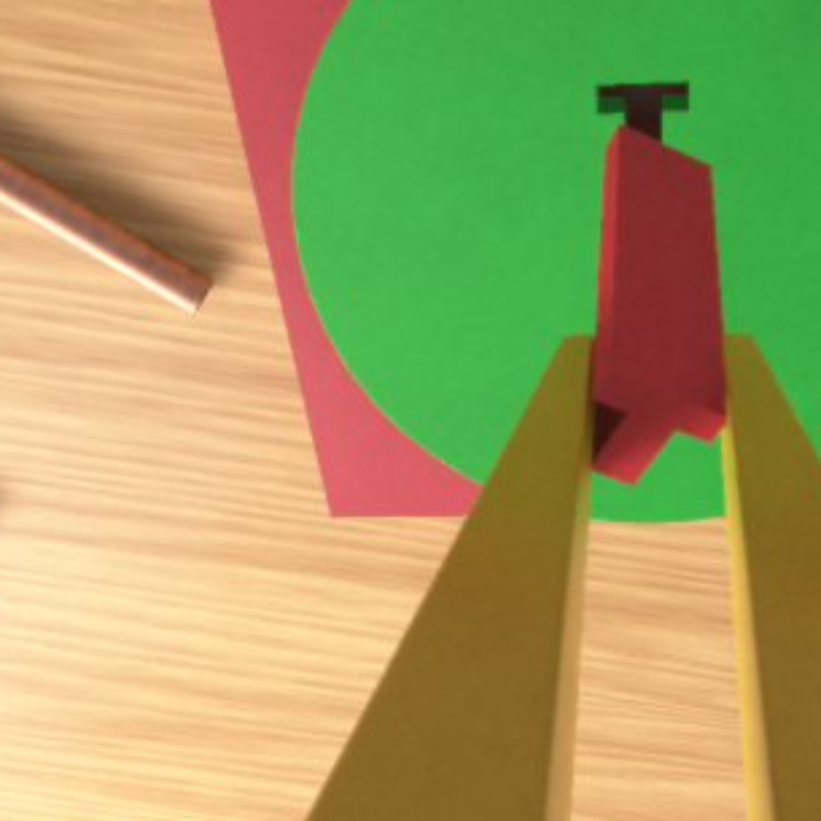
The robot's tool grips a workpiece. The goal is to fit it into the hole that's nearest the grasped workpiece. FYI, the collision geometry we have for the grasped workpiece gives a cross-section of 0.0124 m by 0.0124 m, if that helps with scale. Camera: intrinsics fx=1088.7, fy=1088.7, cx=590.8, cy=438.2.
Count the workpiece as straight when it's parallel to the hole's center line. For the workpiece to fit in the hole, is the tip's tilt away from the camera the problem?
No
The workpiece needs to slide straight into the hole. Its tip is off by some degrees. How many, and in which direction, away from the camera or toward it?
11 degrees, toward the camera.
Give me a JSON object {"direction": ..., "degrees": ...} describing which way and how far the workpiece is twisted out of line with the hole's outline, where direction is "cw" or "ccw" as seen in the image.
{"direction": "cw", "degrees": 29}
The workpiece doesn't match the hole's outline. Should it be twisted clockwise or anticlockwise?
anticlockwise
